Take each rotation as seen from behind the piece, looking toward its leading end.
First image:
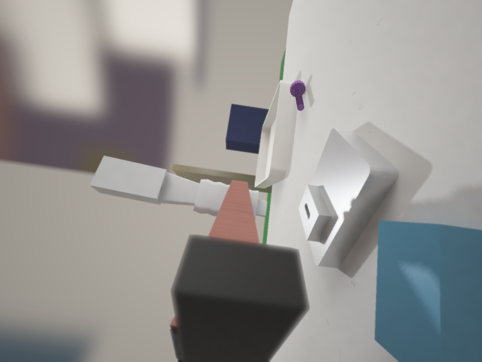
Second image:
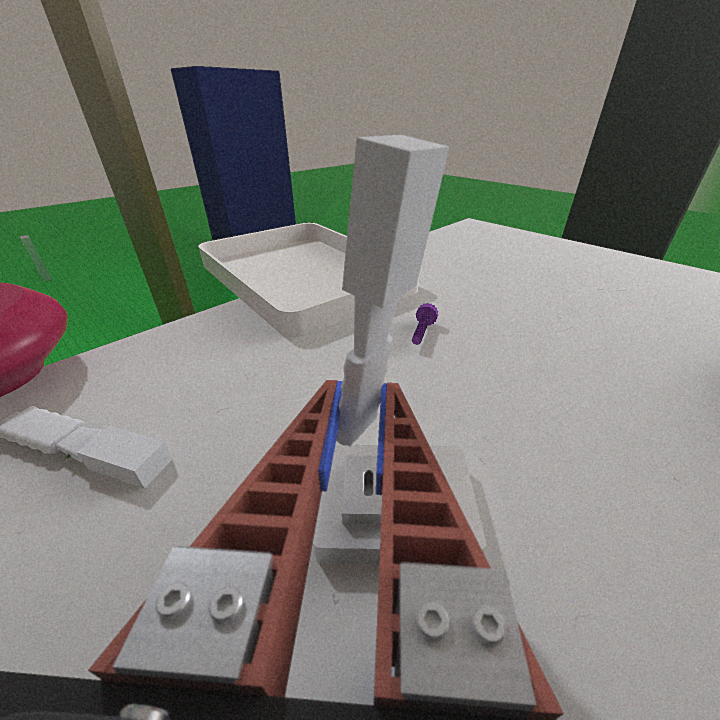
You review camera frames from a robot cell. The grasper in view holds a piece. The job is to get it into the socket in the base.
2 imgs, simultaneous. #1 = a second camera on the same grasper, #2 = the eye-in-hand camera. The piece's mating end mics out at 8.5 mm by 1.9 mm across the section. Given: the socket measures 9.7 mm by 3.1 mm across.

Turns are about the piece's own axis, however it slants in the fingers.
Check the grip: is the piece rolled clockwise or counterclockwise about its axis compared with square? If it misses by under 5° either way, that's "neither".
Clockwise

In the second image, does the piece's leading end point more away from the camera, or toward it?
Away
